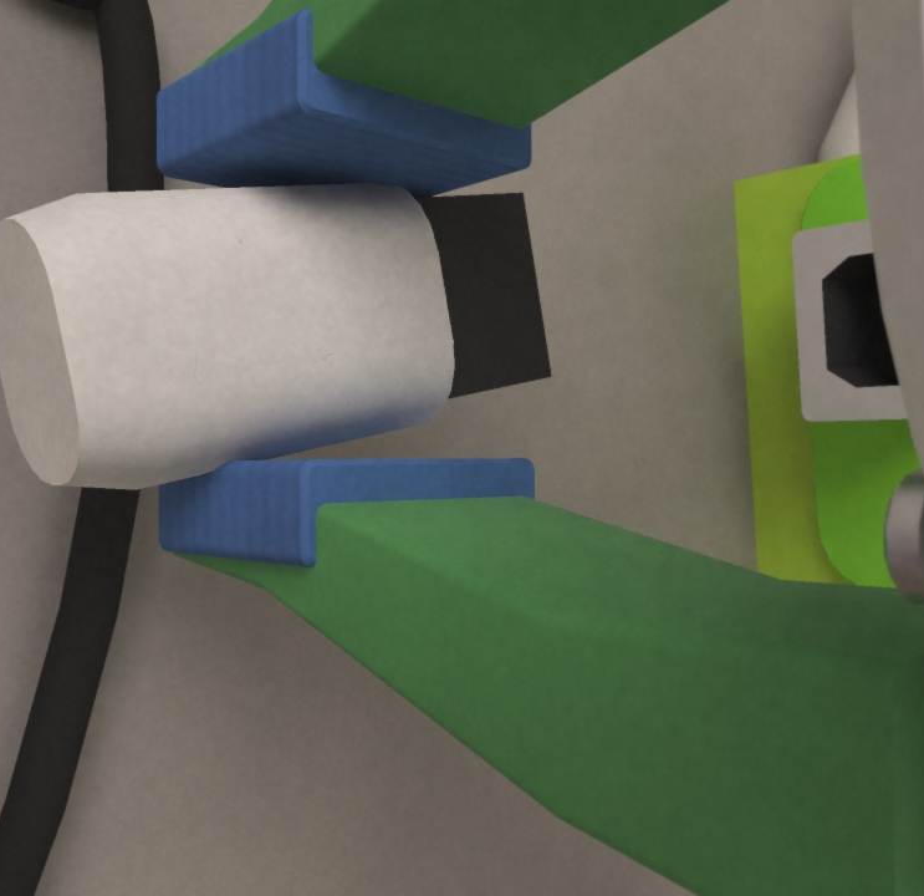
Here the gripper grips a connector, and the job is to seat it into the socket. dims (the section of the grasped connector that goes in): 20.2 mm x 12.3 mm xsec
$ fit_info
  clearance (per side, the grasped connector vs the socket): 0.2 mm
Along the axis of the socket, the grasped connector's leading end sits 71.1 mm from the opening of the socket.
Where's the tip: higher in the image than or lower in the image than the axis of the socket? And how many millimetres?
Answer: 4.3 mm higher

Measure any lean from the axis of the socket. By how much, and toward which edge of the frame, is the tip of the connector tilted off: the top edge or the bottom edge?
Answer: 5.9° toward the top edge

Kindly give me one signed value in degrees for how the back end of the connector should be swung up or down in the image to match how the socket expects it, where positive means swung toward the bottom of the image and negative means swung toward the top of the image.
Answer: -5.9°

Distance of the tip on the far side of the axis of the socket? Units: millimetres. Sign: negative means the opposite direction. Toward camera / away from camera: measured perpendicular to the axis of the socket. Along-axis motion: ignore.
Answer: 4.4

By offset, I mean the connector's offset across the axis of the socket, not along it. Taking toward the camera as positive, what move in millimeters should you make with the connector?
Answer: 4.4 mm

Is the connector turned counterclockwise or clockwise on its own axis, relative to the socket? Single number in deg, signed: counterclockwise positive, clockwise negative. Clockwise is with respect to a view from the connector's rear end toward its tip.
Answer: 0.6
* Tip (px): (502, 292)
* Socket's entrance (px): (859, 321)
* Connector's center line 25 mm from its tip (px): (314, 317)
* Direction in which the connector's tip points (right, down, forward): [0.70, -0.20, 0.69]
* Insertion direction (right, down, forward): [0.71, -0.09, 0.70]
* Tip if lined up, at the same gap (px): (529, 330)
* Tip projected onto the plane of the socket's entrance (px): (835, 294)
